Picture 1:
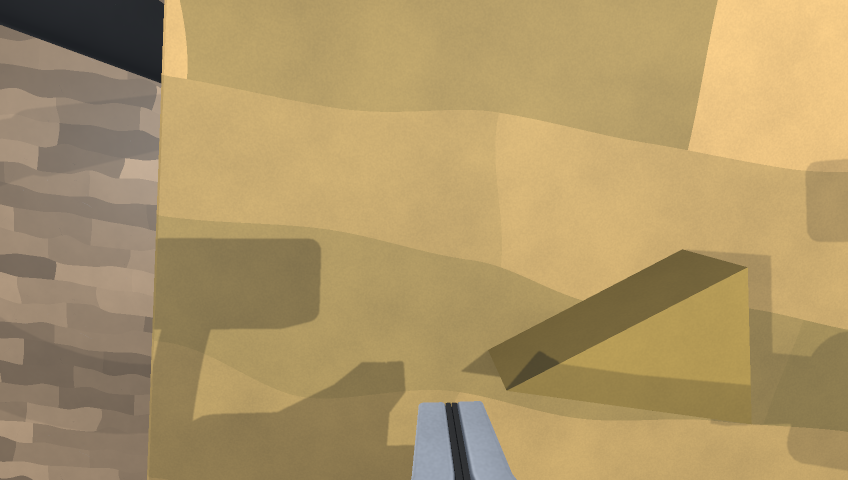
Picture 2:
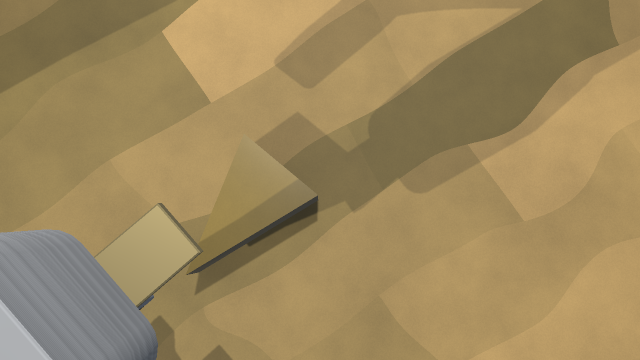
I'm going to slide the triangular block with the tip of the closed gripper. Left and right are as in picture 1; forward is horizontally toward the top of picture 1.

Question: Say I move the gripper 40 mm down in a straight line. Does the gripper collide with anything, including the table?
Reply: No
